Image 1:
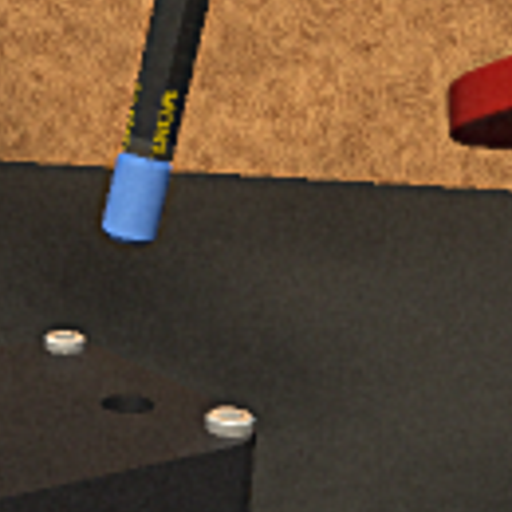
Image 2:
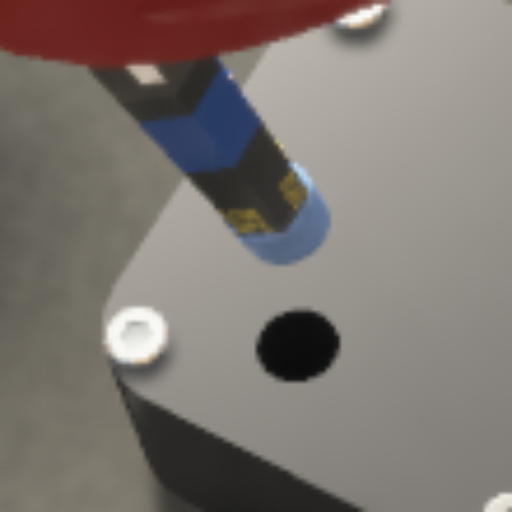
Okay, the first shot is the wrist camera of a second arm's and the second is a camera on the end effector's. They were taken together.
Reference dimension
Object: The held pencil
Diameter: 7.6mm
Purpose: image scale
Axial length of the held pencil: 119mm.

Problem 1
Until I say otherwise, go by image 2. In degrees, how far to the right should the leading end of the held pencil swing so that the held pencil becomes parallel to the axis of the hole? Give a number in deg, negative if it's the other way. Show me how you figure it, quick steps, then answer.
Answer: Leading end at (288, 228)
30 mm back along its center line: (222, 144)
If it were straight, that would be at (290, 113)
The difference has a component of 70.2 px to the left
At about 13.81 px/mm, that's 70.2 / 13.81 = 5.1 mm
Its back end leans asin(5.1 / 30) = 10° that way, so its leading end points to the right
So: -10
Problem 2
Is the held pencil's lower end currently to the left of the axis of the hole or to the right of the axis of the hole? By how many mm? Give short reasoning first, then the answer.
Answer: Leading end at (288, 228), hole at (297, 345)
Gap along the axis ≈ 25.7 mm
Pushed straight in, it lands at (287, 299)
Its miss has a component of 8.0 px to the left
Scale that way ≈ 10.2 px/mm
Offset = 8.0 / 10.2 = 0.8 mm
So: Left, 0.8 mm
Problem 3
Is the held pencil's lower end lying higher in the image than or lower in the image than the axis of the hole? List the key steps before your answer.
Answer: Leading end at (288, 228), hole at (297, 345)
Gap along the axis ≈ 25.7 mm
Pushed straight in, it lands at (287, 299)
Its miss has a component of 47.1 px toward the top of the picture
Scale that way ≈ 8.88 px/mm
Offset = 47.1 / 8.88 = 5.3 mm
So: Higher
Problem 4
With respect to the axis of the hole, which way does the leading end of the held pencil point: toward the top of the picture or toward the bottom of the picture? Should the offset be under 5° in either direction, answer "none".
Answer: none
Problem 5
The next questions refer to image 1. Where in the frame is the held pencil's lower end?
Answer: (127, 239)
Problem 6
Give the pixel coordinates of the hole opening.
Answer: (127, 404)
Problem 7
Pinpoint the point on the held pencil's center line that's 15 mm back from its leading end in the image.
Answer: (151, 131)
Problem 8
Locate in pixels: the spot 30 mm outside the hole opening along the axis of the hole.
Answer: (136, 201)
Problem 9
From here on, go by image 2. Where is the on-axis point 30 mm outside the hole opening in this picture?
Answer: (300, 267)
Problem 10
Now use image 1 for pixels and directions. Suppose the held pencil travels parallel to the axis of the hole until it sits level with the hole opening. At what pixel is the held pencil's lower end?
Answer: (119, 416)
